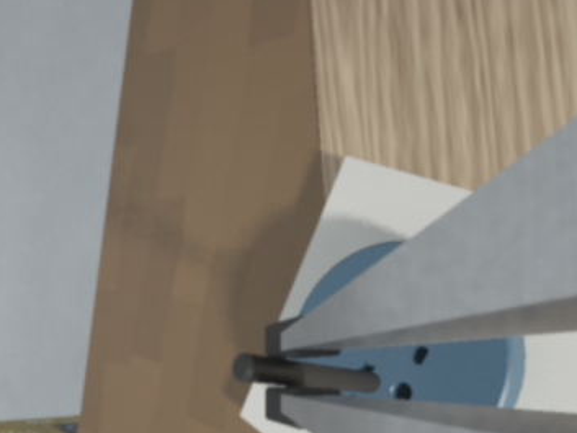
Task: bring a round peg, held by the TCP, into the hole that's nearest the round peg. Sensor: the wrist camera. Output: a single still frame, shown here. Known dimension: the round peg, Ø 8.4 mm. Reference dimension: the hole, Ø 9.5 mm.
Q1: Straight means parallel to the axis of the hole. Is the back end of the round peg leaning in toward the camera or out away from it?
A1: away
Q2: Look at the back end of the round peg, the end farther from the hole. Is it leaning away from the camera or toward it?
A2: Away
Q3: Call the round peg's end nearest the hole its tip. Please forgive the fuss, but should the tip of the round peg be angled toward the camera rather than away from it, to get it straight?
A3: No
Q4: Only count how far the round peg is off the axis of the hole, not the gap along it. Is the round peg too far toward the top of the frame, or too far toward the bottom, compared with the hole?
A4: Too far toward the top
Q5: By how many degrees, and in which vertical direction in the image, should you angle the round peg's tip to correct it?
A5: 5° up
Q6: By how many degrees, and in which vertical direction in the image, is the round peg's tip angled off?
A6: 5° down
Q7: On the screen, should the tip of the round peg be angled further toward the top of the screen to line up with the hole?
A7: Yes
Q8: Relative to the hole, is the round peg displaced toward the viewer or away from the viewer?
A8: Toward the viewer
